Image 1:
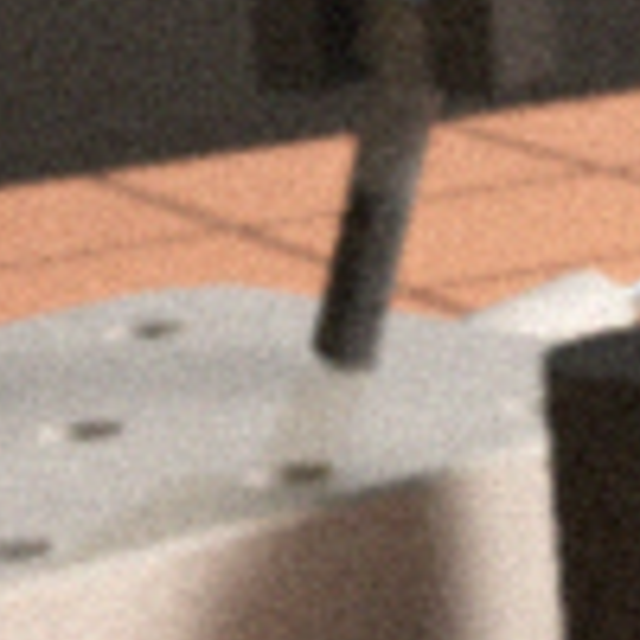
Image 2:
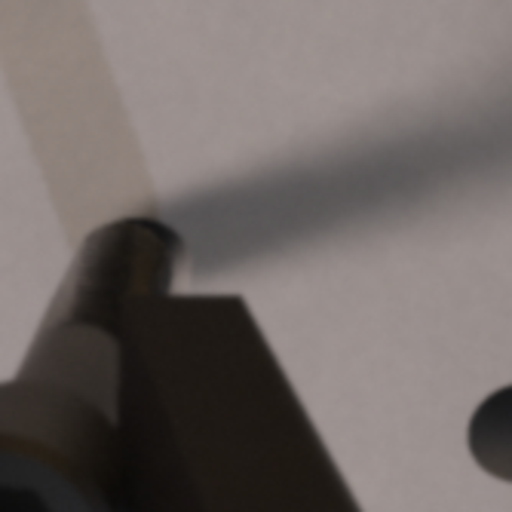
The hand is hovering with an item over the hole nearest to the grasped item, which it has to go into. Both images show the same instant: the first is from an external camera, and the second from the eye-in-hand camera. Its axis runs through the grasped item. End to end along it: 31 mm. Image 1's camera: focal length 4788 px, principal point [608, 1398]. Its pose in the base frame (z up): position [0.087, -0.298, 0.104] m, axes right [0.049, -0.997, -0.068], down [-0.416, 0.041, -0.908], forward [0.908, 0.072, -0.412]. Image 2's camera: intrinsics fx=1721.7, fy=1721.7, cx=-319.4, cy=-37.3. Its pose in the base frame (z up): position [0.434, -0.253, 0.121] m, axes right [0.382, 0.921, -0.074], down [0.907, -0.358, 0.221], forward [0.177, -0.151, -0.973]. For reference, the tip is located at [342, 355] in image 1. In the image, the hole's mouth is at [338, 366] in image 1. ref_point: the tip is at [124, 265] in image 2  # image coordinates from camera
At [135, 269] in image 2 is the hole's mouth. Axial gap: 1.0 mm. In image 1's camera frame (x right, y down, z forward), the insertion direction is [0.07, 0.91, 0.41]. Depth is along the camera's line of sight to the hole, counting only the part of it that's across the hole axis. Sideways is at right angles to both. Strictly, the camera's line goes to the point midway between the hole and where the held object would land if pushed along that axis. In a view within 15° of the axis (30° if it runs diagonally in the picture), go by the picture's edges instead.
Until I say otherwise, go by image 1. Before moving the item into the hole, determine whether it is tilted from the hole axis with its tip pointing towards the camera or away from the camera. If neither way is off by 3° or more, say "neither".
away
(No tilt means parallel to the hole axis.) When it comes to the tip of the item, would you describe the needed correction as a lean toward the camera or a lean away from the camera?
Toward
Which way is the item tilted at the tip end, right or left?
Left
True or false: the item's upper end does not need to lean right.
true
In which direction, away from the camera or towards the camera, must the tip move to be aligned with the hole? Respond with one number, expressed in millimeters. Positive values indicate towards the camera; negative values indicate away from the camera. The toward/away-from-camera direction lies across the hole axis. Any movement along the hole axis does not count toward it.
-1.0
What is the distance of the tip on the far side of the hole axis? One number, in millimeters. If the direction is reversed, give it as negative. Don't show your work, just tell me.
-1.0
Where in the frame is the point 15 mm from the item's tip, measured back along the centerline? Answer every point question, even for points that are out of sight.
[383, 181]
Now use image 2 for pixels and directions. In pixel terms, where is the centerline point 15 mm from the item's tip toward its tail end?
[77, 375]
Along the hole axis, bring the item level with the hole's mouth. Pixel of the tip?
[121, 258]
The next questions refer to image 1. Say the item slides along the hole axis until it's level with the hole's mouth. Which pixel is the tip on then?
[343, 368]
